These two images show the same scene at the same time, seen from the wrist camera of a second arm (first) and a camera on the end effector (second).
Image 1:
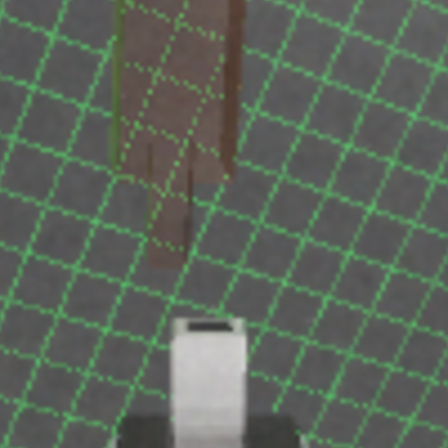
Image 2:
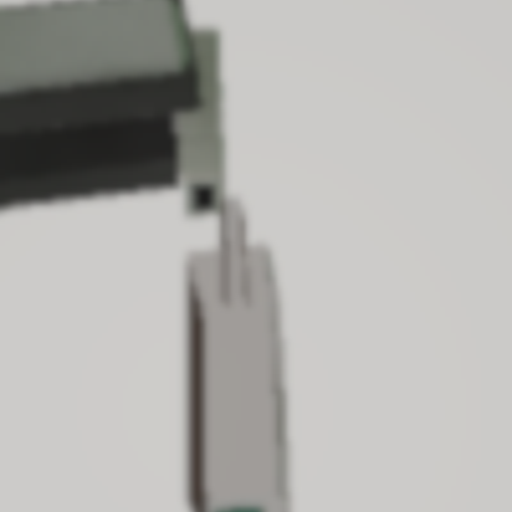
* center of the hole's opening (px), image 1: (208, 326)
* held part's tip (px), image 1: (166, 265)
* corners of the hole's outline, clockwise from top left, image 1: (185, 321), (231, 321), (232, 331), (185, 331)
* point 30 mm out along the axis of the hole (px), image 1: (211, 12)
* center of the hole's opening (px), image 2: (202, 197)
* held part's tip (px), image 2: (232, 206)
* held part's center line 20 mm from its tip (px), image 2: (237, 366)
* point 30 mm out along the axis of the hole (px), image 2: (210, 426)
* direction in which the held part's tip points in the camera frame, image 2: [-0.01, -0.86, 0.51]
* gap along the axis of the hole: 5.1 mm
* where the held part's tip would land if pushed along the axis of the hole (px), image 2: (231, 170)
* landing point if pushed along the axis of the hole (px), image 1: (166, 313)
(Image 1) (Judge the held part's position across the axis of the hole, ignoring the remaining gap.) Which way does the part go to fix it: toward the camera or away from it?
Toward the camera, 3.1 mm.
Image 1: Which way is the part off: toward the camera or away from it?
Away from the camera, 3.1 mm.
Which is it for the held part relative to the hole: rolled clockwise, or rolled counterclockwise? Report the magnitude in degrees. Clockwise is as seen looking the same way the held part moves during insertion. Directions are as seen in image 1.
Hard to tell from this view: somewhere between 19 deg clockwise and 14 deg counterclockwise. I'd look again from closer, or from another side.
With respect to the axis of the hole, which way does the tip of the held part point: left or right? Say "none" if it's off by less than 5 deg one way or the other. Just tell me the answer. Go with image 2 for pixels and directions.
none
